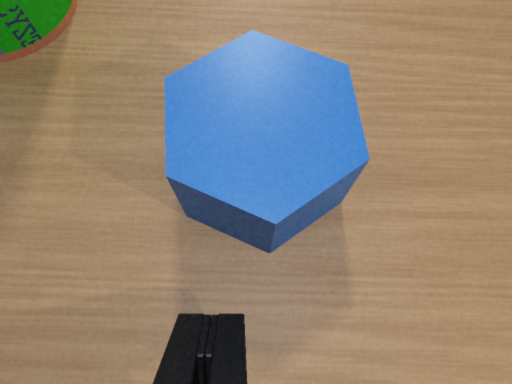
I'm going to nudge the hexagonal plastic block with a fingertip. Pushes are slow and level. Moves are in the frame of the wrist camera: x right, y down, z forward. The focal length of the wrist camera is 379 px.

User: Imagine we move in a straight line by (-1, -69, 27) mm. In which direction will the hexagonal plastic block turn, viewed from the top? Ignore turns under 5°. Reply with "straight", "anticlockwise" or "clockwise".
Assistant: clockwise
